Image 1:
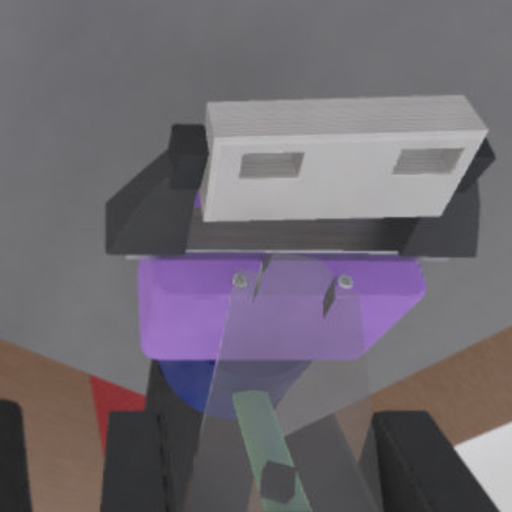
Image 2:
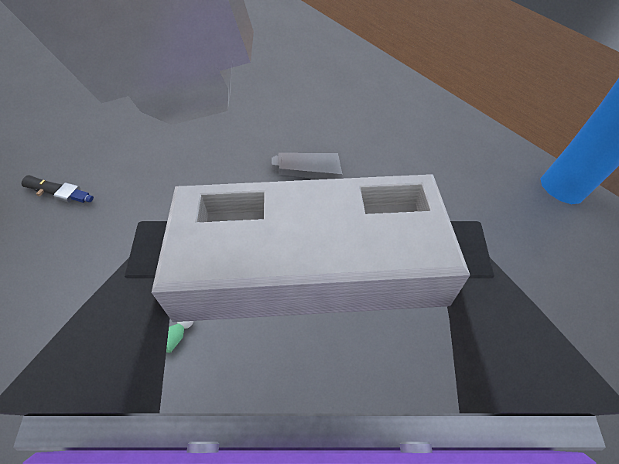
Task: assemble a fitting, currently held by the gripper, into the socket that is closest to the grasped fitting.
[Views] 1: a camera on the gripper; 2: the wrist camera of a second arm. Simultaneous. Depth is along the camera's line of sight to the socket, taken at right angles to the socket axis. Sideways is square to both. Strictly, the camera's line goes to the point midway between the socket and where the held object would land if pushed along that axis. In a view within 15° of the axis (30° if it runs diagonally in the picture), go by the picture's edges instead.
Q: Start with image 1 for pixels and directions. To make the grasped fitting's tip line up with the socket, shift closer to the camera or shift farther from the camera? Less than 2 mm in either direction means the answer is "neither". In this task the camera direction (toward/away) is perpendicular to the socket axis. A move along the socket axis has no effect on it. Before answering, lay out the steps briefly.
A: Image 1: tip at (294, 263), socket at (271, 166)
Image 2: tip at (201, 107), socket at (231, 205)
Let g be the gap along the axis, d the offset away from image 1's camera, and s the offset to the right in image 1
s ≈ -0.9 mm
In image 1 it looks 22.3 mm out along the axis: 0.7 g + 0.72 d = 22.3
In image 2 it looks 17.6 mm out along the axis: 0.68 g - 0.73 d + 0.08 s = 17.6
Solving: g = 29.0 mm, d = 2.8 mm
Final answer: closer

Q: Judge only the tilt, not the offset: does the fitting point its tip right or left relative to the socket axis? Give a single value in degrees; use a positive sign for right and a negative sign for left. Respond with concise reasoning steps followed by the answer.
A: Tip at (294, 263)
50 mm back along its center line: (280, 493)
If it were straight, that would be at (360, 497)
The difference has a component of 77.1 px left
At about 6.1 px/mm, that's 77.1 / 6.1 = 12.6 mm
Its rear end leans asin(12.6 / 50) = 15° that way, so its tip points right
Final answer: +15

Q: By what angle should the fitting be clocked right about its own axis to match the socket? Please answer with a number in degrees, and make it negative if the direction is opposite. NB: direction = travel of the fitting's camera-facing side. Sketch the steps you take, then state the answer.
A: Across its tip, its midline runs from (271, 258) to (318, 267)
Matched to the socket, that would run from (270, 258) to (318, 267)
So it's rolled about 2° right
Final answer: -2
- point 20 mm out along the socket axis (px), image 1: (288, 224)
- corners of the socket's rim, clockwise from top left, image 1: (243, 154), (305, 152), (298, 178), (238, 179)
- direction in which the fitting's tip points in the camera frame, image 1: [0.25, -0.75, 0.62]
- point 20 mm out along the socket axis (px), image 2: (213, 138)
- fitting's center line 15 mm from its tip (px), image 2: (149, 21)
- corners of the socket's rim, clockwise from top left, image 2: (201, 194), (264, 191), (263, 218), (196, 221)
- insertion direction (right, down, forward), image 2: [0.01, 0.61, 0.79]
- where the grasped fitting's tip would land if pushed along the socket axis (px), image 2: (231, 215)
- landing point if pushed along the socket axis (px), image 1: (269, 175)

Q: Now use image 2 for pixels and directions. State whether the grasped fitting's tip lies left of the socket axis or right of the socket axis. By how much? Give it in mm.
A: left, 0.7 mm

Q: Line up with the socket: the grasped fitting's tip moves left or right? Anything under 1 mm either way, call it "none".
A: none
